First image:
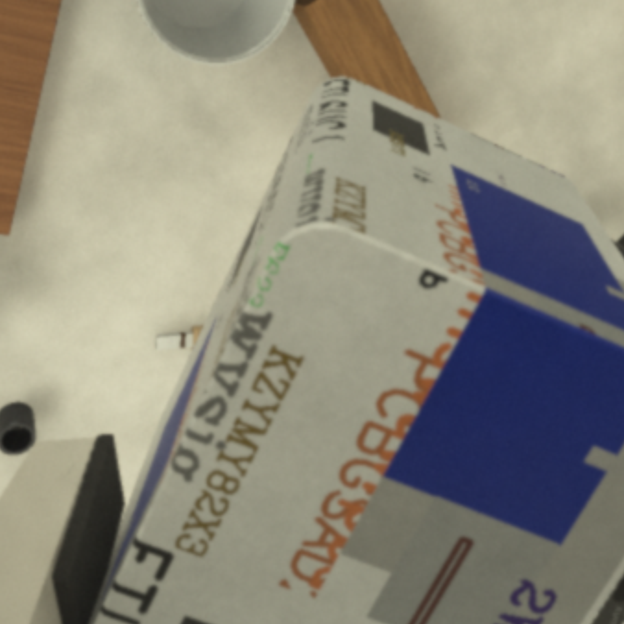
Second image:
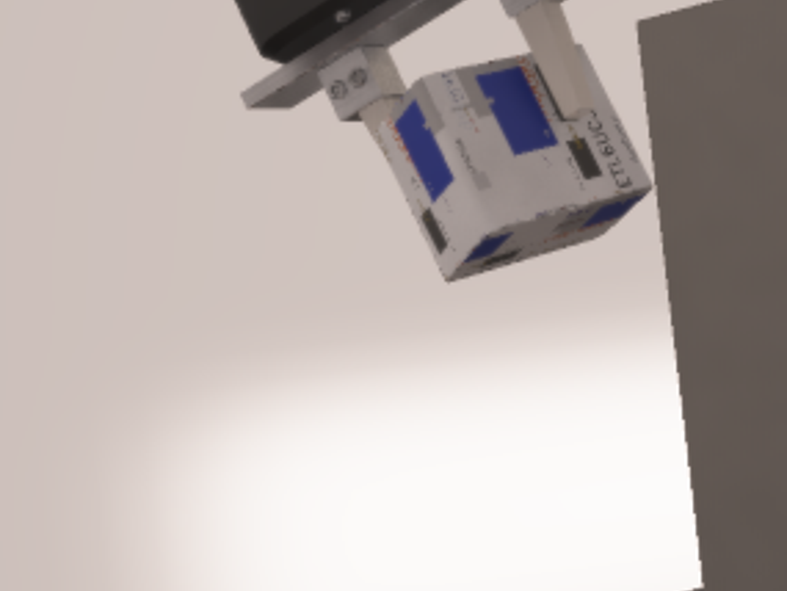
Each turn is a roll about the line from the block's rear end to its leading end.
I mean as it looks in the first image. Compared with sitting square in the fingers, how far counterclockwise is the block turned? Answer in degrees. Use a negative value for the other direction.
-28
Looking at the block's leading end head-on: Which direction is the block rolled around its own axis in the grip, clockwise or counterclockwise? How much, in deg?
28° counterclockwise
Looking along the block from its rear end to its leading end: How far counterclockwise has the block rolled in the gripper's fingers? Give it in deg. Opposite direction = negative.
-28
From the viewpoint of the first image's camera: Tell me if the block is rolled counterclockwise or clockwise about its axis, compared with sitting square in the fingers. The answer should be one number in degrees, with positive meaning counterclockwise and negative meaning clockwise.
-28
